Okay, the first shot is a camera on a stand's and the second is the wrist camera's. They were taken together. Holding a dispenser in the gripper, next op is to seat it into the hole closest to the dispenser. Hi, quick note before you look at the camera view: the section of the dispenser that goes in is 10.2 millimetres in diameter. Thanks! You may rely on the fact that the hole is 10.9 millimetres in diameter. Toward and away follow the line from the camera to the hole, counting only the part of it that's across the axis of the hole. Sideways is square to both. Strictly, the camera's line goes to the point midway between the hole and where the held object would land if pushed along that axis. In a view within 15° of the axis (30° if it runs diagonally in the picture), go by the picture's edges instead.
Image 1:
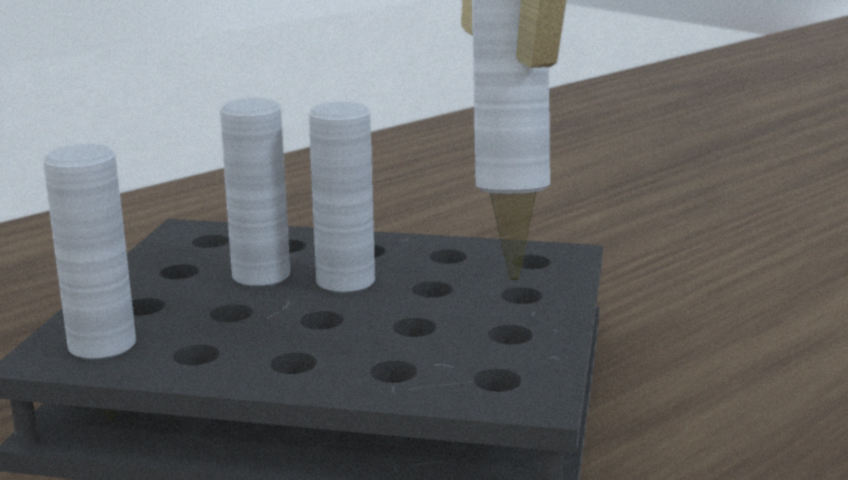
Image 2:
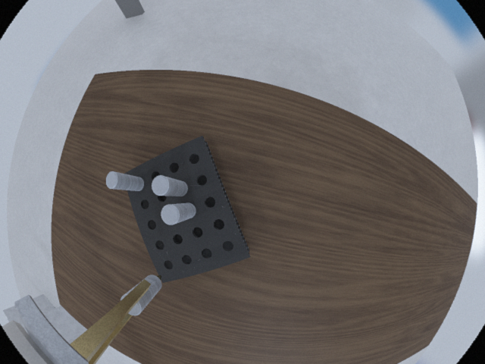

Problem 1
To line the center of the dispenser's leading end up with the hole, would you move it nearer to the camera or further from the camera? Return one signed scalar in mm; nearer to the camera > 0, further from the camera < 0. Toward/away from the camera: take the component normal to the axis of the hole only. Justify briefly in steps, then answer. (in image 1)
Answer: Image 1: tip at (514, 279), hole at (497, 380)
Image 2: tip at (160, 276), hole at (168, 264)
Let g be the gap along the axis, d the offset away from image 1's camera, and s the offset to the right in image 1
s ≈ 3.3 mm
In image 1 it looks 21.6 mm out along the axis: 0.88 g + 0.47 d = 21.6
In image 2 it looks 14.1 mm out along the axis: 0.54 g - 0.81 d + 0.2 s = 14.1
Solving: g = 24.6 mm, d = -0.2 mm
Answer: -0.2
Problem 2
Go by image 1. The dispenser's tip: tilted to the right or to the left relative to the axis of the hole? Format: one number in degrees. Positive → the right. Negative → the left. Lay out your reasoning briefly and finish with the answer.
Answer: Tip at (514, 279)
50 mm back along its center line: (510, 43)
If it were straight, that would be at (519, 48)
The difference has a component of 8.2 px to the left
At about 4.94 px/mm, that's 8.2 / 4.94 = 1.7 mm
Its rear end leans asin(1.7 / 50) = 2° that way, so its tip points to the right
Answer: 2
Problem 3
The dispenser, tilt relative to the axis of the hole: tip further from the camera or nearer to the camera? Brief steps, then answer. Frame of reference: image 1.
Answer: If it were straight, the dispenser would be seen about 67° from end-on
It's seen about 77° from end-on
Its rear end leans 77 - 67 = 10° further from the camera, so its tip points nearer to the camera
Answer: Nearer
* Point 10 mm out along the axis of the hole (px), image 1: (497, 339)
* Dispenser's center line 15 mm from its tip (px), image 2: (155, 281)
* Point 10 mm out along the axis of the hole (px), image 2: (164, 268)
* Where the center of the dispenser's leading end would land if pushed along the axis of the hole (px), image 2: (169, 267)
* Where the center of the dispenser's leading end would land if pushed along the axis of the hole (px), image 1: (512, 380)
